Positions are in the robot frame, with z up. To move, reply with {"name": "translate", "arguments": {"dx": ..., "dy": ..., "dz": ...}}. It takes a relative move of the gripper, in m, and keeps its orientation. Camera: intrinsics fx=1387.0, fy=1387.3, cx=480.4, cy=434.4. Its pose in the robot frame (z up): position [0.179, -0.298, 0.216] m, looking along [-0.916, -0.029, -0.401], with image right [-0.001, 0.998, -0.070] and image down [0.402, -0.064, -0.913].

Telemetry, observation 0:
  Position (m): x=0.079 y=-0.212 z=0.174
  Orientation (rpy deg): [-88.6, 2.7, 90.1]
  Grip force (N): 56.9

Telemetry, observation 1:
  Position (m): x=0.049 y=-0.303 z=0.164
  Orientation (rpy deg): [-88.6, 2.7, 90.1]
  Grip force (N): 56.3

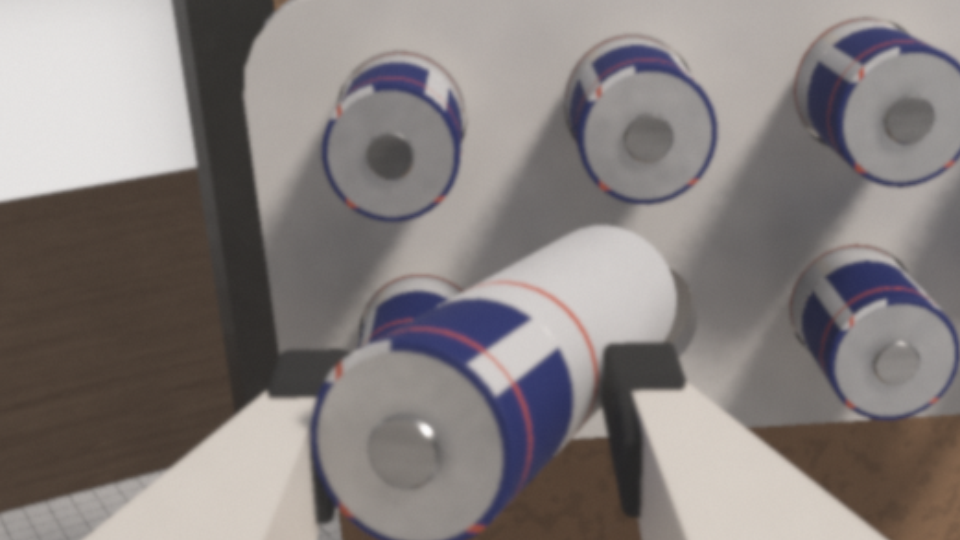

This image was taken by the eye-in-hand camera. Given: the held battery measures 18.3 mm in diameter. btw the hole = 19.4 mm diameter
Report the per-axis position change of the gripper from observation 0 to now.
x=-0.030 y=-0.091 z=-0.010

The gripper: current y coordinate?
-0.303

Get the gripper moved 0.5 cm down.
{"name": "translate", "arguments": {"dx": 0.000, "dy": 0.000, "dz": -0.005}}

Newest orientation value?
[-88.6, 2.7, 90.1]
